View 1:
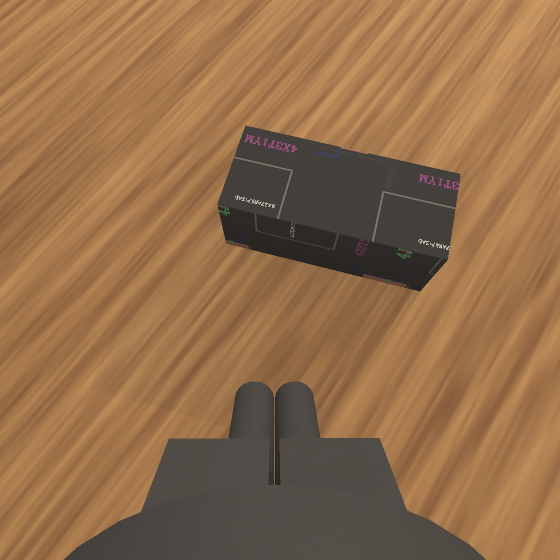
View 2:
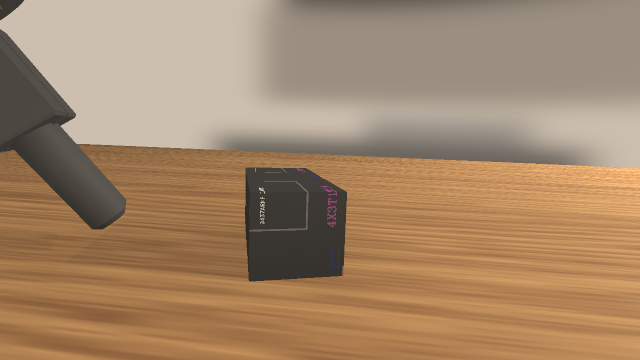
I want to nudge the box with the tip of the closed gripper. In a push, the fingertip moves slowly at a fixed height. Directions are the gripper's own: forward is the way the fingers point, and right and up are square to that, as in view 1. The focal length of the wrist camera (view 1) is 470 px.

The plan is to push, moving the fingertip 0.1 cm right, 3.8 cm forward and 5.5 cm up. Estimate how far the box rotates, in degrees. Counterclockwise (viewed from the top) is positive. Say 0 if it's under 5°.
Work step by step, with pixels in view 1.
The push goes from [274, 399] to [276, 208].
In view 1, it goes mostly up.
The center of mass is at [335, 211].
The push's line passes left of the center of mass.
Pushing up, left of the center of mass, turns it clockwise.
Answer: -26
